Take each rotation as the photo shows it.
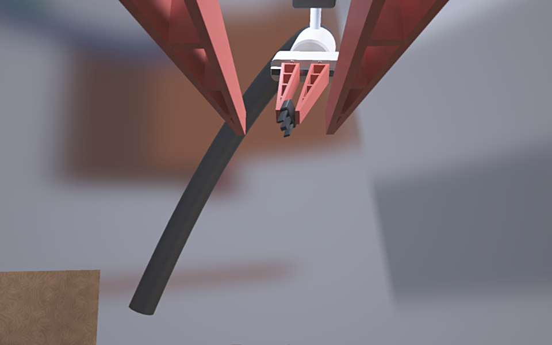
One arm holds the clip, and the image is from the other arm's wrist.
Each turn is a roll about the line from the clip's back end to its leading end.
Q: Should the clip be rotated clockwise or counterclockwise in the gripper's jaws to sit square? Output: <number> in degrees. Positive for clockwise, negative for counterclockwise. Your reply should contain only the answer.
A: 20.7
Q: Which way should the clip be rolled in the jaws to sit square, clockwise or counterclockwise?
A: clockwise
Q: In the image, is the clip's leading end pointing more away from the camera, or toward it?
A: toward
